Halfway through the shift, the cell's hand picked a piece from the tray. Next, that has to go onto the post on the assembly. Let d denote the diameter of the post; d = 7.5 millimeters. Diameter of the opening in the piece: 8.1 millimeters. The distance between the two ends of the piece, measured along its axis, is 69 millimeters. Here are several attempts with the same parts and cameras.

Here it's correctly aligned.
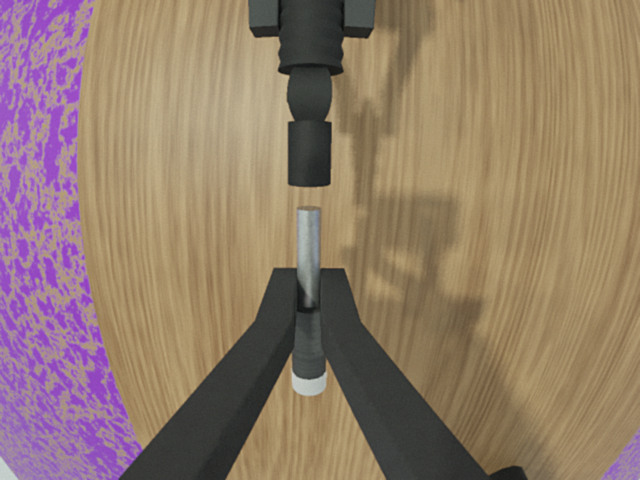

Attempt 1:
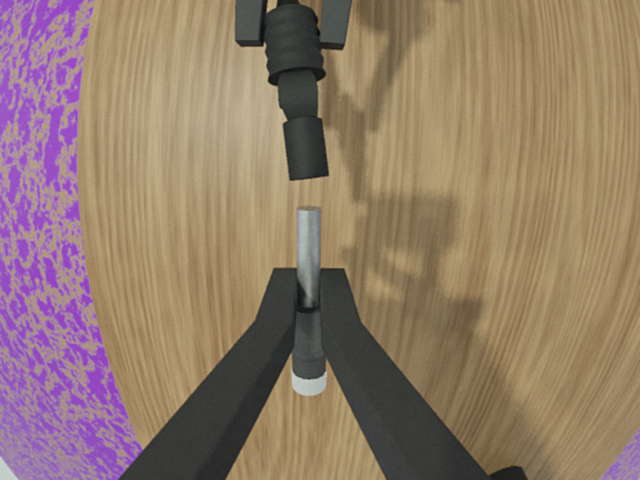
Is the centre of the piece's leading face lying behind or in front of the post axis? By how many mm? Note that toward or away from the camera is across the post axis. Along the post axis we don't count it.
6.7 mm behind
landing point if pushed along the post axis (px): [309, 203]
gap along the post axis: 8.1 mm

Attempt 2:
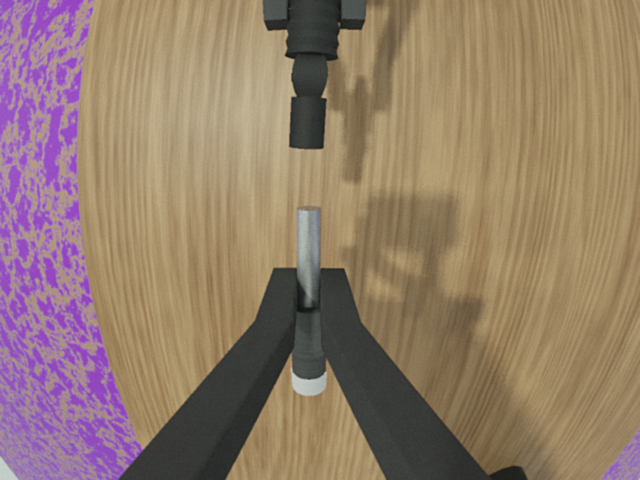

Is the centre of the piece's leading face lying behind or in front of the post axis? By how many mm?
23.5 mm behind
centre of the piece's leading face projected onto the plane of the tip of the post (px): [305, 194]
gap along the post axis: 17.4 mm

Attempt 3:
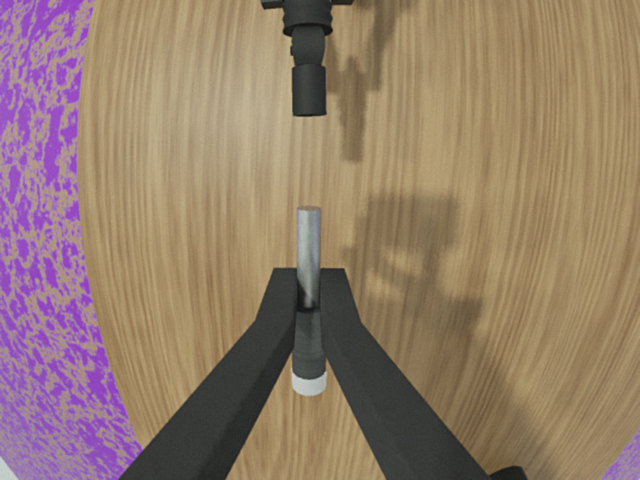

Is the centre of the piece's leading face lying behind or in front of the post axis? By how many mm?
26.7 mm behind
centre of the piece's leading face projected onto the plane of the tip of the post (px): [308, 193]
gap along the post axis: 29.4 mm
